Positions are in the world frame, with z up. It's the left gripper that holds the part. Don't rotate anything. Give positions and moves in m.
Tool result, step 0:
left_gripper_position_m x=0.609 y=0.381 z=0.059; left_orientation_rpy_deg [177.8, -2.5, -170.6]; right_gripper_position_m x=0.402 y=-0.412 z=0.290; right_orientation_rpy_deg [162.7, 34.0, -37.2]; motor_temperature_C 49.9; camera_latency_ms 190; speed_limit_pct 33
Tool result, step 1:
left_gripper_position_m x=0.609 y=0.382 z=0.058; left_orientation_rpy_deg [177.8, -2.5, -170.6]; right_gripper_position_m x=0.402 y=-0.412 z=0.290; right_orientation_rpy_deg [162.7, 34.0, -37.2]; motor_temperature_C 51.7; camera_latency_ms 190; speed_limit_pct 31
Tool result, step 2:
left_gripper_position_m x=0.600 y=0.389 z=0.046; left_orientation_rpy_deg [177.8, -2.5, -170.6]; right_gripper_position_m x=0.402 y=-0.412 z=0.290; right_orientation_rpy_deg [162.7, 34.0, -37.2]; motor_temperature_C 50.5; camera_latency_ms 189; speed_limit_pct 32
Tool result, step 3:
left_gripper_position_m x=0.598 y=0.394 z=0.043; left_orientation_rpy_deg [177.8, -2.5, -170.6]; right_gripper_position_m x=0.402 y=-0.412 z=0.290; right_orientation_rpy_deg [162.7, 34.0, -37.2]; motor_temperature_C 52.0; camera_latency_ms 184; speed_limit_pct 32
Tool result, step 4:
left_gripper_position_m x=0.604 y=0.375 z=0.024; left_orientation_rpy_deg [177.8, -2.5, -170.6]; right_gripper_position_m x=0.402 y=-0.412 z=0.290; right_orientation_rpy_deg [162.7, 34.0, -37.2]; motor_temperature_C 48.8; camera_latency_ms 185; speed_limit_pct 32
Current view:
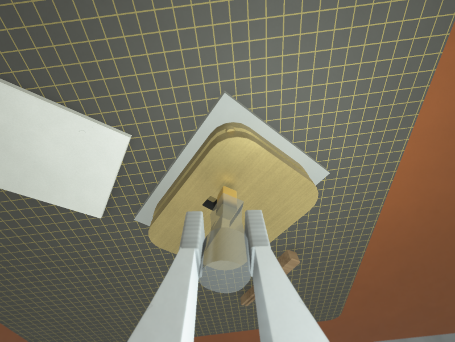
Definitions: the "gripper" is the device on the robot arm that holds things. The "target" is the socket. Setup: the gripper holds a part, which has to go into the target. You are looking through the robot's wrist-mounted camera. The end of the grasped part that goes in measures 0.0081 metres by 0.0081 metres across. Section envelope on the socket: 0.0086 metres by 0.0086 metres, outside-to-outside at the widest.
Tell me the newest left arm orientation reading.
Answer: [177.8, -2.5, -170.6]
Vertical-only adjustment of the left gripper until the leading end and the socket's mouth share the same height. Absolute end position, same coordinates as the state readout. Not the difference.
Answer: x=0.604 y=0.375 z=0.022
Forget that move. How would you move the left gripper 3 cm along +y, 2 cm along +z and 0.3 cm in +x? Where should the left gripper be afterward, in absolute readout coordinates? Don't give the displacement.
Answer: x=0.607 y=0.405 z=0.044
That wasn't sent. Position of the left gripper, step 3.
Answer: x=0.598 y=0.394 z=0.043
